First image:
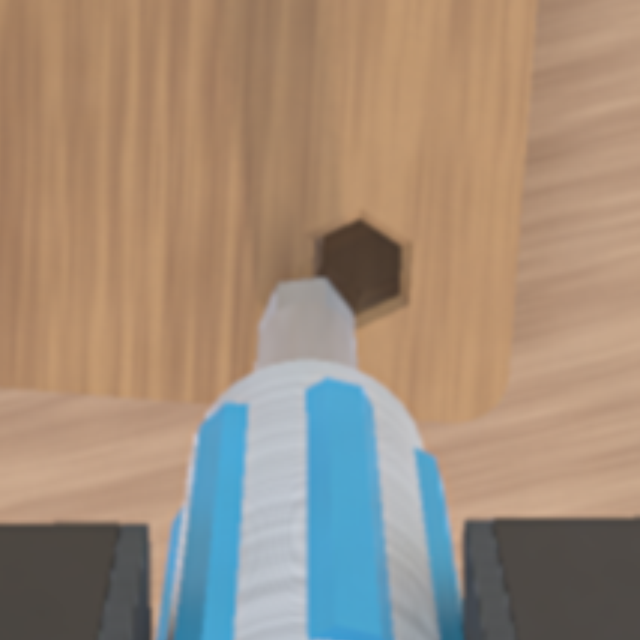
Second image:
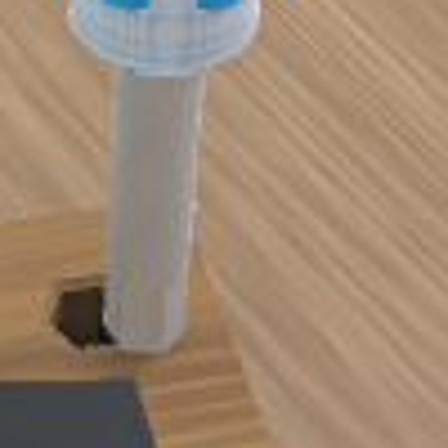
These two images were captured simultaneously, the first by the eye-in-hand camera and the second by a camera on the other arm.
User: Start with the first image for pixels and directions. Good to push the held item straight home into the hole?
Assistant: Not yet. Tilt the held item's tail end 5.7 degrees left, pivoting on its tip. Turn it 20.0 degrees counterclockwise, as seen from its tail end. Move the held item 3 mm right and 6 mm closer to the camera. Then slide it straight in.
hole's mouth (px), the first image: (356, 270)
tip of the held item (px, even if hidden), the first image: (306, 318)
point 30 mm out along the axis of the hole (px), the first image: (326, 363)
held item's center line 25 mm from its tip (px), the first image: (307, 402)
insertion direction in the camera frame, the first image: [0.07, -0.23, 0.97]
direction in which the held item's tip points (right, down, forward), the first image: [-0.03, -0.24, 0.97]
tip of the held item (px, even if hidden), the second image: (143, 330)
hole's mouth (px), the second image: (91, 311)
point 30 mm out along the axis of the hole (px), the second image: (105, 117)
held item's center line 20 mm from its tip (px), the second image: (152, 191)
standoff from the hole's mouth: 1 mm
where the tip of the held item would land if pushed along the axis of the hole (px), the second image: (143, 334)
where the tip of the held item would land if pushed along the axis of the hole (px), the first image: (307, 315)
